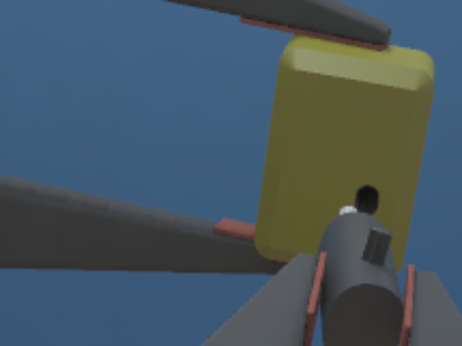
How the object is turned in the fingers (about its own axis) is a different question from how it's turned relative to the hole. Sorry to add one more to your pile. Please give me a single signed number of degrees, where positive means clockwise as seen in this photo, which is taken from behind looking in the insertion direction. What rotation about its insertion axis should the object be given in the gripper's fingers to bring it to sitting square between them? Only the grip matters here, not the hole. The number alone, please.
-9
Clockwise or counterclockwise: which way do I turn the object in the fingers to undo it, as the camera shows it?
counterclockwise
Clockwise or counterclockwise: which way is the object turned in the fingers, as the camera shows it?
clockwise
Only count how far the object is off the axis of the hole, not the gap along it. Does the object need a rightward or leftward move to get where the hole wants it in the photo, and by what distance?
Rightward, 2.2 mm
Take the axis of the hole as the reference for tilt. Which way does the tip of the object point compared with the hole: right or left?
Left
